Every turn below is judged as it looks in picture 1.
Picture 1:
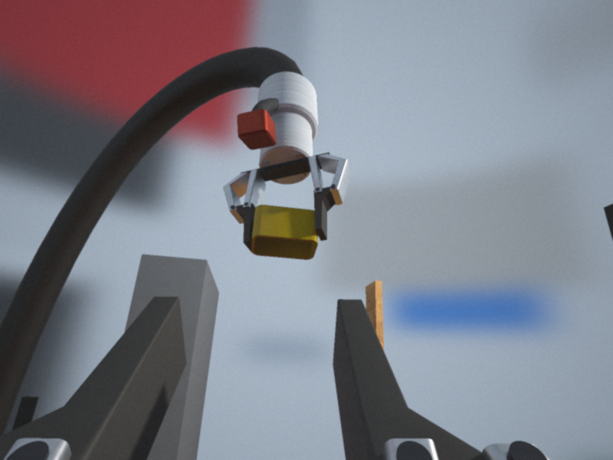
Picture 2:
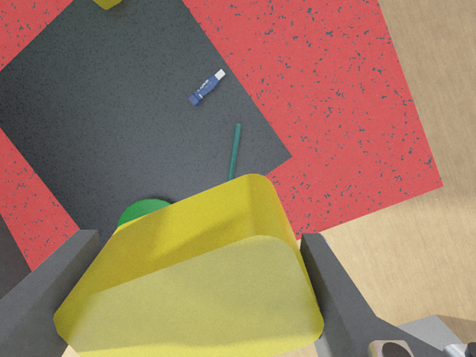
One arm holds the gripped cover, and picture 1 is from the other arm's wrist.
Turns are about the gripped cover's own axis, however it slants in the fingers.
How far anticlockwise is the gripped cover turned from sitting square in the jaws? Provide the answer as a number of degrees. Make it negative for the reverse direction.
-26
